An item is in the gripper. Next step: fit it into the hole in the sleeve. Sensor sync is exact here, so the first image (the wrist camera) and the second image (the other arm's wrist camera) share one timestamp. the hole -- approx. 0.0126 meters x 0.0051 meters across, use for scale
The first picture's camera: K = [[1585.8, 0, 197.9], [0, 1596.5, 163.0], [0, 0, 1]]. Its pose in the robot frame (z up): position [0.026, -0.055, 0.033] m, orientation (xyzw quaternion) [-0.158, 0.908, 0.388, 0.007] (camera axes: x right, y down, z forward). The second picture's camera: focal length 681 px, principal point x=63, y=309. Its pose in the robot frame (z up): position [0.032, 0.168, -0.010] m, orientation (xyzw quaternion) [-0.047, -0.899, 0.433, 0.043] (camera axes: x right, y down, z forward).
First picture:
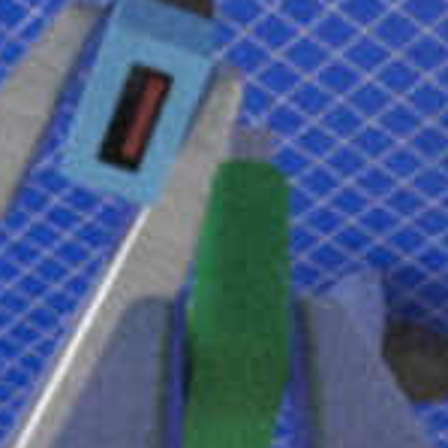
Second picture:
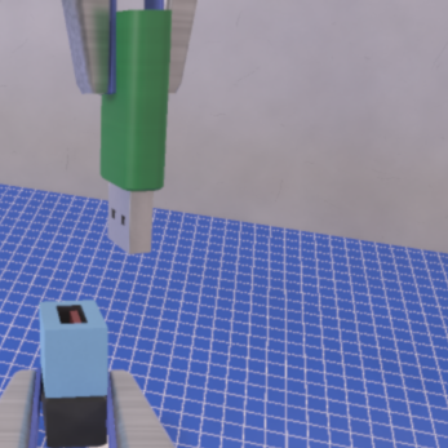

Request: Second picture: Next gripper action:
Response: Tilt the item's rear end 5° away from the viewer, pivoting on its leading end. Turn it 11° clockwise, as seen from its rear end. Shift the item 10.9 mm to the left and 4.5 mm toward the viewer. Then push it straight in.

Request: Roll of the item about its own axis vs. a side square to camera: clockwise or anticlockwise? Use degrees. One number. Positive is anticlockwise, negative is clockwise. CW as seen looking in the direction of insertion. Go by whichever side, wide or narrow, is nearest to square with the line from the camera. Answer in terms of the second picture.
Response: 21

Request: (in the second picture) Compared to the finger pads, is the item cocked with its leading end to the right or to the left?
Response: right

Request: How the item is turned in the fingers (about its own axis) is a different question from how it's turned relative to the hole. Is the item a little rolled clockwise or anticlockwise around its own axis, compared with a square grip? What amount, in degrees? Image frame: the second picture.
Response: 11° clockwise
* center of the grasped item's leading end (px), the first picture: x=242, y=176
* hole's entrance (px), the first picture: x=134, y=118
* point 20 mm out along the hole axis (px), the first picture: x=123, y=195
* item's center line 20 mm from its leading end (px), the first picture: x=236, y=282
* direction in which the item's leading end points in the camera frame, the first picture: [0.05, -0.48, 0.88]
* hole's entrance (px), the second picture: x=71, y=314
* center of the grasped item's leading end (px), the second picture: x=128, y=245
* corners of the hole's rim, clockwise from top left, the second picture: x=55, y=305, x=81, y=304, x=88, y=323, x=60, y=324
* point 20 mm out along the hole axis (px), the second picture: x=70, y=209
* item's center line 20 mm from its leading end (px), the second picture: x=131, y=138
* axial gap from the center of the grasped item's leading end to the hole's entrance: 12.4 mm
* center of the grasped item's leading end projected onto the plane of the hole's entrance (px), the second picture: x=127, y=307
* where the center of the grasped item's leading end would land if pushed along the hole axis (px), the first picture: x=241, y=130

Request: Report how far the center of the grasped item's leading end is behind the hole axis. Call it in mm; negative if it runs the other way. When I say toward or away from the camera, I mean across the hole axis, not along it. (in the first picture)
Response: 0.5

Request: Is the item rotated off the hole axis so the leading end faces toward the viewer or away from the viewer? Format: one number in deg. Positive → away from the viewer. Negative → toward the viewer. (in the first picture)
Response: -5

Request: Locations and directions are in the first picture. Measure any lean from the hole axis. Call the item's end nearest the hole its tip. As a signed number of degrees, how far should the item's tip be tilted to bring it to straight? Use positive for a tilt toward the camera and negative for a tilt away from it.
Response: -5°

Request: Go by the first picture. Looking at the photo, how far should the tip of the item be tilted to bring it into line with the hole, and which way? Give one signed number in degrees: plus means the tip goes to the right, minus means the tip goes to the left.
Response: -2°

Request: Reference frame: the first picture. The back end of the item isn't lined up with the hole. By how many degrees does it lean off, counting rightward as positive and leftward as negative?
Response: -2°
